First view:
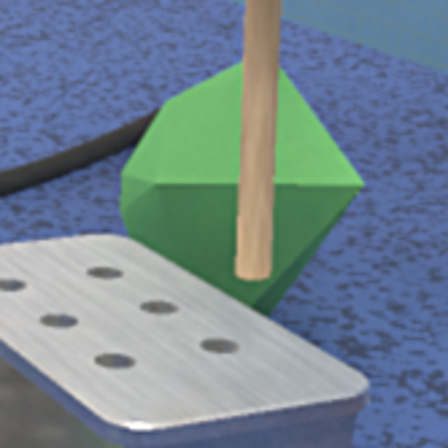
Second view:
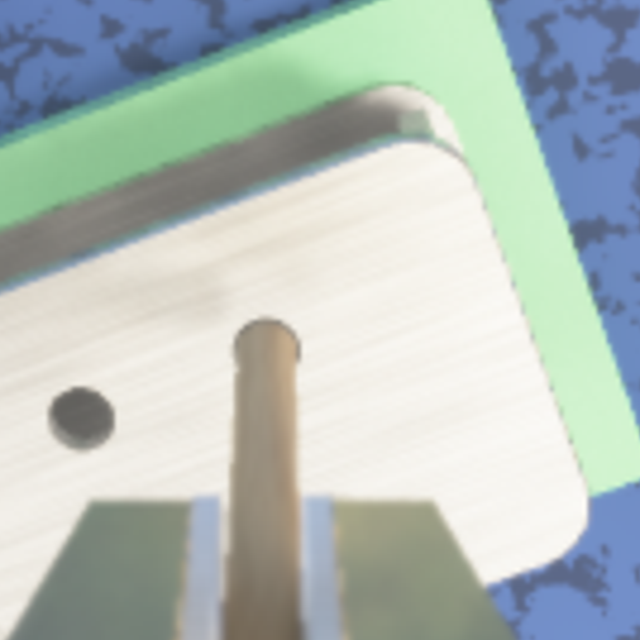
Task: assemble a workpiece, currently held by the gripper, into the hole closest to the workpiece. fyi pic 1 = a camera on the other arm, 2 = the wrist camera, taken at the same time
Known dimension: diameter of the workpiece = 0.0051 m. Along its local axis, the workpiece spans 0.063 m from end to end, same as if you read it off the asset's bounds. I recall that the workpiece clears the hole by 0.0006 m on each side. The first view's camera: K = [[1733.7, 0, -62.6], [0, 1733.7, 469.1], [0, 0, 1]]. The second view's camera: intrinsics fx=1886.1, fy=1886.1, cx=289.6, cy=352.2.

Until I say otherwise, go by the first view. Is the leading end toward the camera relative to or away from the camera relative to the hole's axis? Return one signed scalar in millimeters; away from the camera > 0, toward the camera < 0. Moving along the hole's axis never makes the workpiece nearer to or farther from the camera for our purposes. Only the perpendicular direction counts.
+1
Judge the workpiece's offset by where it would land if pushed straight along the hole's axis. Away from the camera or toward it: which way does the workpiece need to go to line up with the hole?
toward
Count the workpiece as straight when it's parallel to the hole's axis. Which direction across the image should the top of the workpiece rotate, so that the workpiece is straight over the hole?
Right
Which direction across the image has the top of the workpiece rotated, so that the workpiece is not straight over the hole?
Left
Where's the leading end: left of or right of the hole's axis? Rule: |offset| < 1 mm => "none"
right
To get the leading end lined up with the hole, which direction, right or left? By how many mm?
4 mm left
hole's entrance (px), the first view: [219, 345]
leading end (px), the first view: [253, 274]
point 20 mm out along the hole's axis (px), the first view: [232, 219]
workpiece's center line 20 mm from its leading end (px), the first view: [258, 142]
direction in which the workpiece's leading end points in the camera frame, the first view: [0.04, 0.91, 0.42]
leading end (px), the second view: [266, 350]
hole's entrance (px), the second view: [266, 350]
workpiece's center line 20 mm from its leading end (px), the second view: [264, 452]
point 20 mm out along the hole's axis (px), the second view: [266, 430]
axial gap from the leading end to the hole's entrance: 12 mm
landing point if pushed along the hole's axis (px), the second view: [266, 309]
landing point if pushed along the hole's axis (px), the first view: [245, 346]
